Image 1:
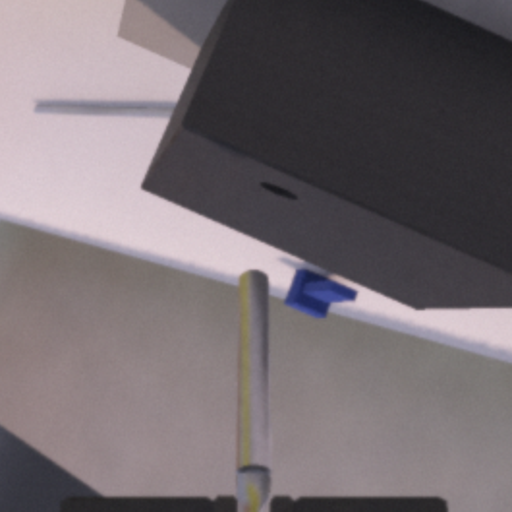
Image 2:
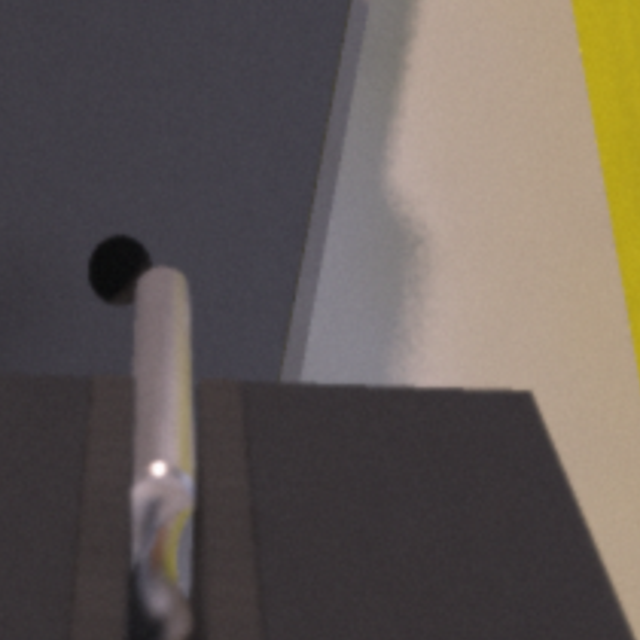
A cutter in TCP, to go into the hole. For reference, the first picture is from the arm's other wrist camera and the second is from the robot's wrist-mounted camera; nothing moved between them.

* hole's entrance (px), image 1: (278, 190)
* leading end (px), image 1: (253, 276)
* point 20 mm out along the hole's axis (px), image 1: (217, 349)
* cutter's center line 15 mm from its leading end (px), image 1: (253, 397)
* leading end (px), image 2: (162, 289)
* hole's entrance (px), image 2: (120, 270)
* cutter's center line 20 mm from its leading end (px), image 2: (161, 461)
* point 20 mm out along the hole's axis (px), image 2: (231, 276)
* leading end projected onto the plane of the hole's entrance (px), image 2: (108, 284)
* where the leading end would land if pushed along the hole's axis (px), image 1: (285, 191)
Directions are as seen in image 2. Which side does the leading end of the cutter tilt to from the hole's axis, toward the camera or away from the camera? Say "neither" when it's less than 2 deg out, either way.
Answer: away
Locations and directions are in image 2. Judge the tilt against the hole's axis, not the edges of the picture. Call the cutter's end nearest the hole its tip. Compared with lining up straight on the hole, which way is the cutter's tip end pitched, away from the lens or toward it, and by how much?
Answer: Away from the lens, 21°
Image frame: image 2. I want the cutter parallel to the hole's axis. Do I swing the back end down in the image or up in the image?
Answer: up
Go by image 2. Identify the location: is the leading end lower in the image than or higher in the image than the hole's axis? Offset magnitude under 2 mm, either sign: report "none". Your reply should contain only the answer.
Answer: none
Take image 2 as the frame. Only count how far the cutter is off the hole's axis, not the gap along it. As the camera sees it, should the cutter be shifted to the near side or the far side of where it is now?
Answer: the far side
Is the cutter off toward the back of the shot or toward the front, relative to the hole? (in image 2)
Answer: Toward the front
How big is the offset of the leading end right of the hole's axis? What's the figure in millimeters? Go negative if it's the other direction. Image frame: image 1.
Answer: +1
